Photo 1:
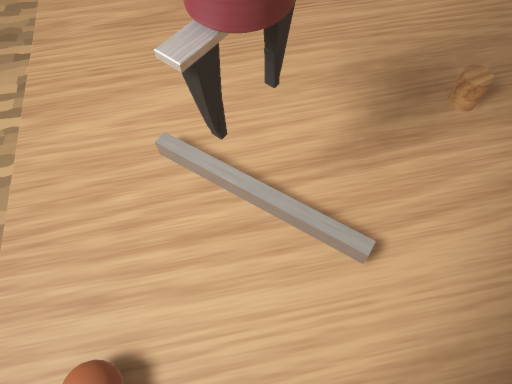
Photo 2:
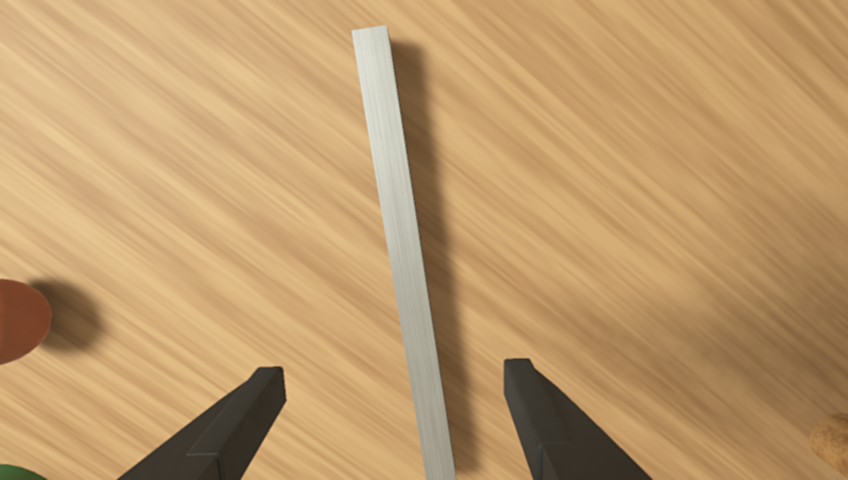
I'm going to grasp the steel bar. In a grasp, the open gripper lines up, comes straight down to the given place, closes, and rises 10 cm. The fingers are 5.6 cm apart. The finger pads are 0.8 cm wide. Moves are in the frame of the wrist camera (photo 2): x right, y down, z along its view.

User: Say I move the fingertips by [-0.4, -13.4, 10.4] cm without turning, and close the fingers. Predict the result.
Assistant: It swings in the fingers, since they grip too far from its center of mass.

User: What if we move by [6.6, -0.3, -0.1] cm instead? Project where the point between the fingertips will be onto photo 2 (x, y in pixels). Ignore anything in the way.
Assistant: [654, 371]

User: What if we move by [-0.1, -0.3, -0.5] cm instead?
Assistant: [388, 372]

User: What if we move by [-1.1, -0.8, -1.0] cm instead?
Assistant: [344, 361]

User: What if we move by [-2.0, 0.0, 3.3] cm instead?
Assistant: [341, 347]

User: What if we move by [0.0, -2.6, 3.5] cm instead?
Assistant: [401, 270]

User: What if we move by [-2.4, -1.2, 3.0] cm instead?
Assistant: [327, 313]

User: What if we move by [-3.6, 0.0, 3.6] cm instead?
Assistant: [297, 345]
